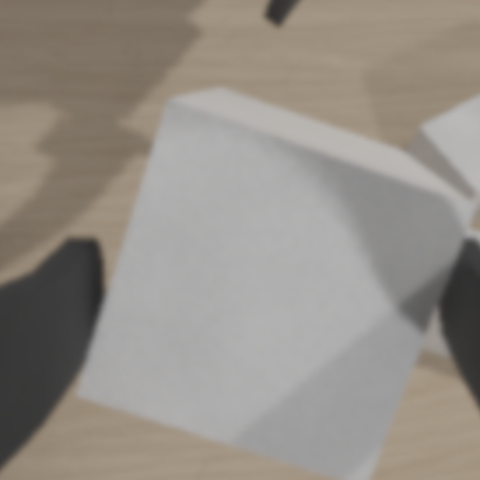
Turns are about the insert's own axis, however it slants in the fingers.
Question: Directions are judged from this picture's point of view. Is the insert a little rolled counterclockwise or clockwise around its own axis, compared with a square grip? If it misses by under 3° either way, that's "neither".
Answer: clockwise
